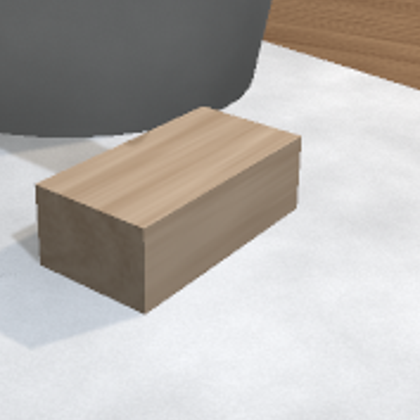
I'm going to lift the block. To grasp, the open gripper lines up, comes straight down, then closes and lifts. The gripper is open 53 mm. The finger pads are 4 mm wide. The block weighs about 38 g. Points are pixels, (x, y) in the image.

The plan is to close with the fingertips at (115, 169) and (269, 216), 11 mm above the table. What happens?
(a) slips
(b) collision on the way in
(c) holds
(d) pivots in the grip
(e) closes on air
c
